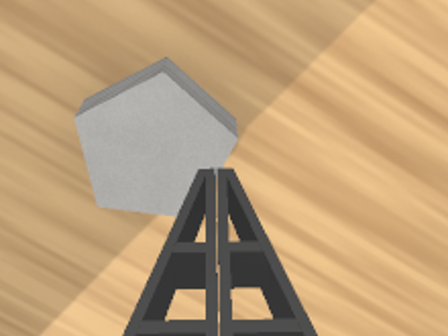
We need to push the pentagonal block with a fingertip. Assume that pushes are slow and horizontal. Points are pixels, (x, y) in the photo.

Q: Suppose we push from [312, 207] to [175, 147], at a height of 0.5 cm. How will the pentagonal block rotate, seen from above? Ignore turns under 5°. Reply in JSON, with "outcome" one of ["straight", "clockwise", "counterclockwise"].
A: {"outcome": "straight"}
